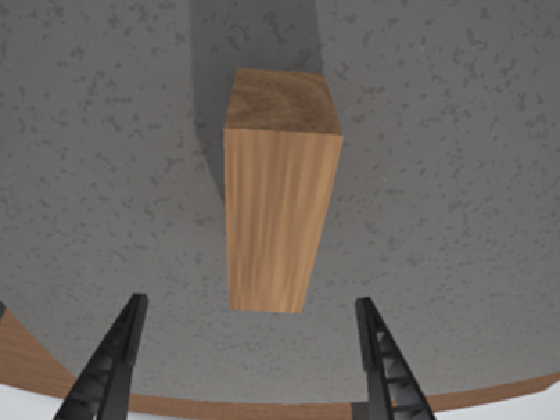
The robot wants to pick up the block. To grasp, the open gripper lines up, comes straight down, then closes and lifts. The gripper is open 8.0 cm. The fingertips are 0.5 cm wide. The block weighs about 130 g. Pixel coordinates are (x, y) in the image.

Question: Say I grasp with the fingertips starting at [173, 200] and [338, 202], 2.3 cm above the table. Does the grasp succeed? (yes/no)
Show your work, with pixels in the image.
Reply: Way in: clear.
The fingers overlap it by 3.1 cm from their tips.
Width at the pads: 3.8 cm
Once gripped, the pads press on it head-on.
Weight: about 130 g
Center of mass: [272, 201], 0.3 cm horizontally from the middle of where it's gripped
The pads can hold that.
Answer: yes
